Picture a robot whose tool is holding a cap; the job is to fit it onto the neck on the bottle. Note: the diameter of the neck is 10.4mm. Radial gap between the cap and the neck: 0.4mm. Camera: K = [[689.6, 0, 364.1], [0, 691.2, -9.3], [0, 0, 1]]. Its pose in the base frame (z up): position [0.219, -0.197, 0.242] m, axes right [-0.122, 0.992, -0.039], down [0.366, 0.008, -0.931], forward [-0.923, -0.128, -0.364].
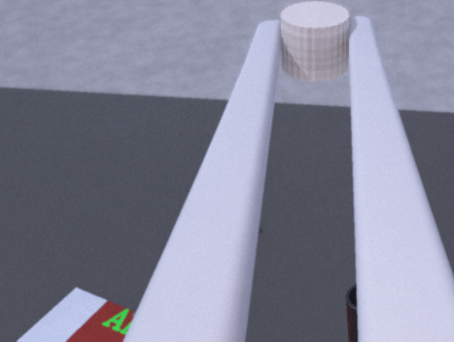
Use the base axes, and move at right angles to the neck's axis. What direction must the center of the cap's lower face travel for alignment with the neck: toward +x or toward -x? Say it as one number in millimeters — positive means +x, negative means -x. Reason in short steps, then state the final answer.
Move to the right ≈ 8.9 mm, along [-0.19, 0.98, 0.00]
Move away from the viewer ≈ 4.8 mm, along [-0.98, -0.19, 0.00]
x: 8.9 × -0.19 + 4.8 × -0.98 = -6.4 mm
Answer: -6.4
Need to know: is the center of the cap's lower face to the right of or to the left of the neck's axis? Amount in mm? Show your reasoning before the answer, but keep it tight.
Bottom at x=315, y=65, neck at x=363, y=295
Gap along the axis ≈ 76.6 mm
Pushed straight on, it lands at x=333, y=311
Its miss has a component of 31.7 px to the left
Scale that way ≈ 3.56 px/mm
Offset = 31.7 / 3.56 = 8.9 mm
Answer: 8.9 mm left
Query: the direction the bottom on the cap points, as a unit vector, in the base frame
[0.01, -0.07, -1.00]
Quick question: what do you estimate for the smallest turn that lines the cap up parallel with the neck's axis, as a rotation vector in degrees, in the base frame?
[4, 1, 0]
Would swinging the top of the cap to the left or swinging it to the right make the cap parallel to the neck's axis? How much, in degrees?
4° left
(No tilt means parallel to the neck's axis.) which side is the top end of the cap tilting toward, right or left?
right
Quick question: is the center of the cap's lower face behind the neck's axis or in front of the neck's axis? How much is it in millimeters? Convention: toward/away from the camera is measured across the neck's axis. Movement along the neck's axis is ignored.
4.8 mm in front
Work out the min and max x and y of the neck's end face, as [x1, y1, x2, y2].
[345, 281, 382, 310]
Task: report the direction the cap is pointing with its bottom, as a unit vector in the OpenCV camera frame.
[-0.03, 0.93, 0.36]
